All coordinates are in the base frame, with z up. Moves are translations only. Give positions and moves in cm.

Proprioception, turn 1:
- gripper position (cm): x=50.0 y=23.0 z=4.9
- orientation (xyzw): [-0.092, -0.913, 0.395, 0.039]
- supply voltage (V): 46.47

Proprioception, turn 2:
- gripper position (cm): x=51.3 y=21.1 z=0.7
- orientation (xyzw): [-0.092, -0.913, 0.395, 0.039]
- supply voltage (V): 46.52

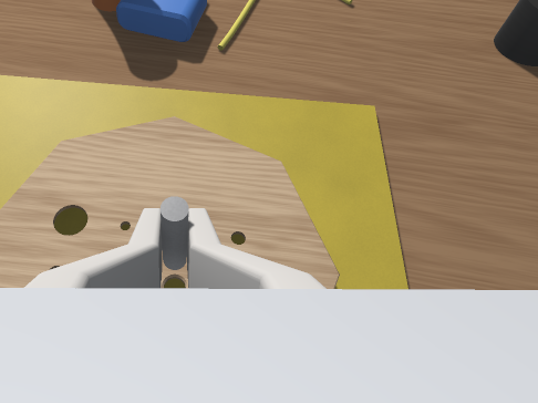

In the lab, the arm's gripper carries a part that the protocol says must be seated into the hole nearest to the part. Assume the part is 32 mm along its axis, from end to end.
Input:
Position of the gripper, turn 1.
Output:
x=50.0 y=23.0 z=4.9

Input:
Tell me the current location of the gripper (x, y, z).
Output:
x=51.3 y=21.1 z=0.7
